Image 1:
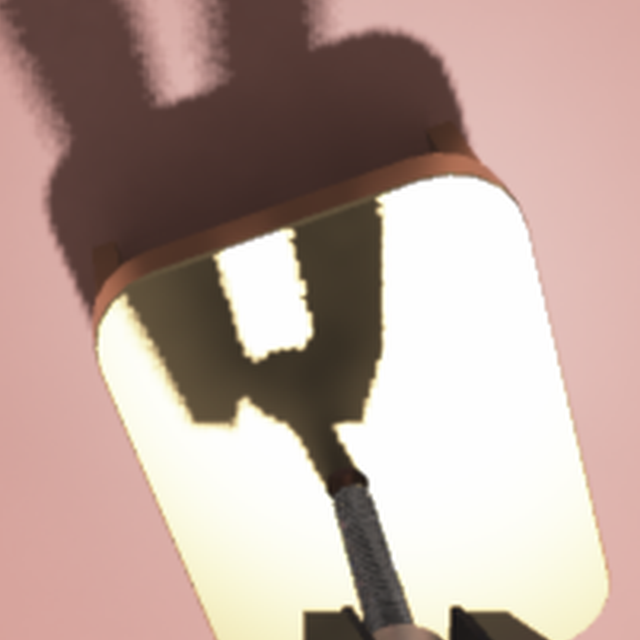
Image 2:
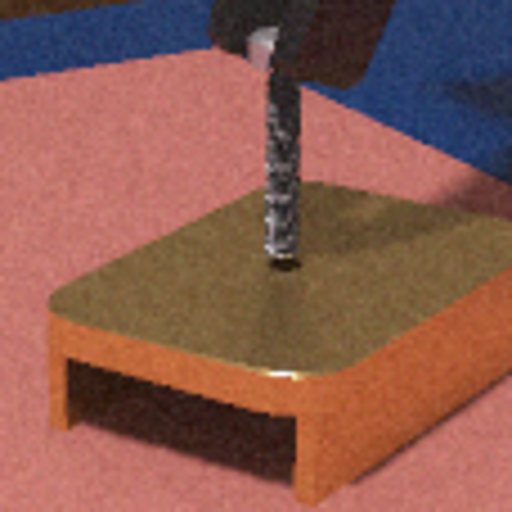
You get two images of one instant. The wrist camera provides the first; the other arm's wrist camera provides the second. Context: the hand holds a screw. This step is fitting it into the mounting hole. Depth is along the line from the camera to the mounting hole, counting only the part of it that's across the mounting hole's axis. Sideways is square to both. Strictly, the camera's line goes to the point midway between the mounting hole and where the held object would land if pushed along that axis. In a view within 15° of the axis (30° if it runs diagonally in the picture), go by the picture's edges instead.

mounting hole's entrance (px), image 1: (347, 486)
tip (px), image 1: (352, 502)
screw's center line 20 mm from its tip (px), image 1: (387, 616)
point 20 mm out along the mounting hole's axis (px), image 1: (384, 597)
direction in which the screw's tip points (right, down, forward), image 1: [0.02, -0.52, 0.86]
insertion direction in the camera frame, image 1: [0.00, -0.52, 0.86]
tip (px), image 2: (281, 253)
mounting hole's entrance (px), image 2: (284, 264)
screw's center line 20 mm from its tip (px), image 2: (283, 112)
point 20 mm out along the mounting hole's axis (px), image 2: (288, 124)
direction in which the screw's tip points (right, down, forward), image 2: [0.03, 0.89, 0.45]
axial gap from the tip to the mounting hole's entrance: 2 mm
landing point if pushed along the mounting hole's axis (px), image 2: (281, 266)
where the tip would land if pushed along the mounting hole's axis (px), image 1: (349, 492)
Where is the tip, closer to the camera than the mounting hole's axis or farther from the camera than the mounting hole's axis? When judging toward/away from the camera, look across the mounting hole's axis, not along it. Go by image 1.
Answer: farther
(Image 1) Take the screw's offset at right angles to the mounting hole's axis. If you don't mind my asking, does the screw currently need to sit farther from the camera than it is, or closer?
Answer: closer
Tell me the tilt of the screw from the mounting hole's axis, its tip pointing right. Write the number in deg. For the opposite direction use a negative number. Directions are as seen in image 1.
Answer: 1
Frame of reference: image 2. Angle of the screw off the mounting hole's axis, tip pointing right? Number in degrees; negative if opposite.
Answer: 1
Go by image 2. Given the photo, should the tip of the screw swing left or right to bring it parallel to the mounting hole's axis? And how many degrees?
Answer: left, 1°
